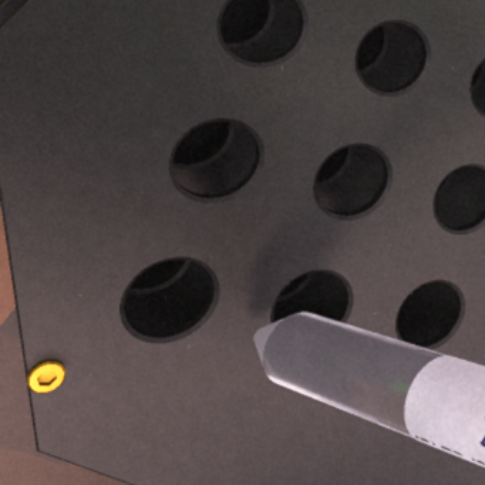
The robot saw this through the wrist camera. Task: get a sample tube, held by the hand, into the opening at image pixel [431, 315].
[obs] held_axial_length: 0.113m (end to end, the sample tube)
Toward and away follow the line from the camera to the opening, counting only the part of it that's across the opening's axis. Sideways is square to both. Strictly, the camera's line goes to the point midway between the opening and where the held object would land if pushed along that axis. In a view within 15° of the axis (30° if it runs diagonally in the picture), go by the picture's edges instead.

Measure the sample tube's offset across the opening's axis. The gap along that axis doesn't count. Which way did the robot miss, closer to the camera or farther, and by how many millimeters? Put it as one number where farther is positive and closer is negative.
-29.9 mm
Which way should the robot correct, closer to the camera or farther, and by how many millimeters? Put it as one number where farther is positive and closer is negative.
+29.9 mm
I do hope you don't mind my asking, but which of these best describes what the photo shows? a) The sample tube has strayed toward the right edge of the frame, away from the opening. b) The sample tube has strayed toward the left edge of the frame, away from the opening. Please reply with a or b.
b
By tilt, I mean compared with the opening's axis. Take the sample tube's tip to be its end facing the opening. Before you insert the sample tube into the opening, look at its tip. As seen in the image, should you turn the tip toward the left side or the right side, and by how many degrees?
The right side, 17.5 degrees
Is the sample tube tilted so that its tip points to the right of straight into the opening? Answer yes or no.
no
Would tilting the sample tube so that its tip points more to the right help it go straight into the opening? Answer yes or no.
yes
